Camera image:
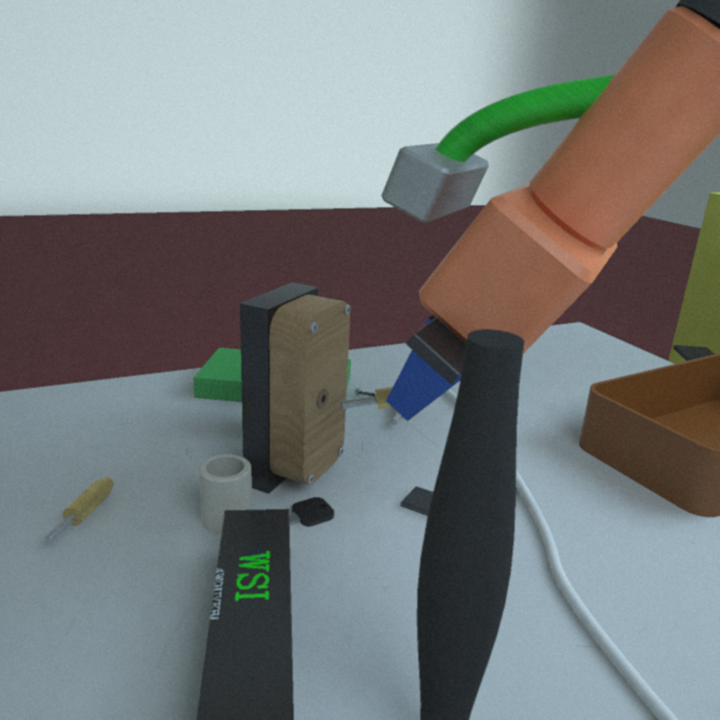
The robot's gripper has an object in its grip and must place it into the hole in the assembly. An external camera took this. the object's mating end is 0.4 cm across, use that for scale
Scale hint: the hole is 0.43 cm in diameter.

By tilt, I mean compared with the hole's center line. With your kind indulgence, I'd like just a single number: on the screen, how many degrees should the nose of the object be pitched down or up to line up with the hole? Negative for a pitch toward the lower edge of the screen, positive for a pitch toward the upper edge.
+24.1°
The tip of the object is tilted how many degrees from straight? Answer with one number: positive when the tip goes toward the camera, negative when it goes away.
+15.2°
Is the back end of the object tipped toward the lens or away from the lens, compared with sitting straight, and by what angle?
Away from the lens, 15.2°
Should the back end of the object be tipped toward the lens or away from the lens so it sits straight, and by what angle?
Toward the lens, 15.2°
